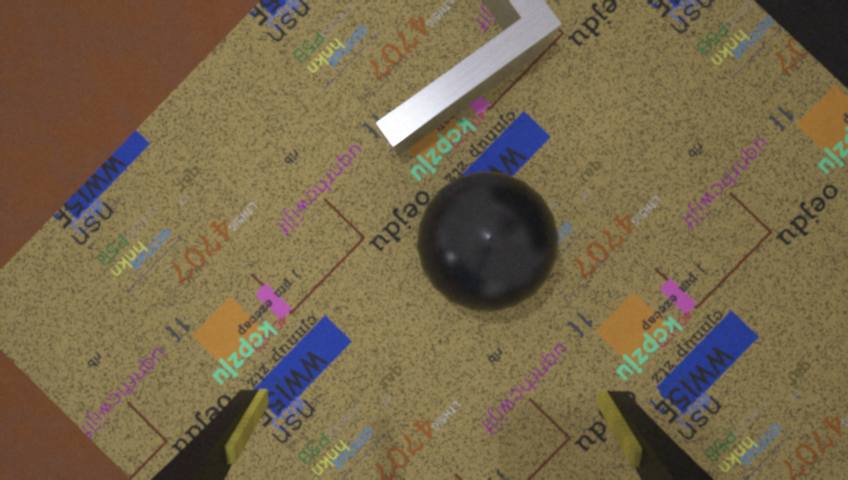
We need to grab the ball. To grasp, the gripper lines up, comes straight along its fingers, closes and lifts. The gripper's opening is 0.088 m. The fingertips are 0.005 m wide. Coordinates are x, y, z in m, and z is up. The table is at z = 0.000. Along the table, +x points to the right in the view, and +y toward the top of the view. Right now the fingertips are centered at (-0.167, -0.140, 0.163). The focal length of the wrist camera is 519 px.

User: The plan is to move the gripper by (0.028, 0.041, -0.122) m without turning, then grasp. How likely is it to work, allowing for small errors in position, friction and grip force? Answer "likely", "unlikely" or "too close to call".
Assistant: likely

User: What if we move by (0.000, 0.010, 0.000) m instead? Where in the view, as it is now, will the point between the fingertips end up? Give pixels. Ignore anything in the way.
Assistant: (432, 357)

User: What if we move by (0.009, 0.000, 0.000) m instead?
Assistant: (465, 396)

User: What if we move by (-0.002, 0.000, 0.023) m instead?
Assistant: (421, 427)

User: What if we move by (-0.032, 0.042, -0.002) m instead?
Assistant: (313, 238)

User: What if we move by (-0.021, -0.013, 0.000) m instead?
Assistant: (354, 444)

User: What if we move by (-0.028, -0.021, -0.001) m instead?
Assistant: (328, 471)
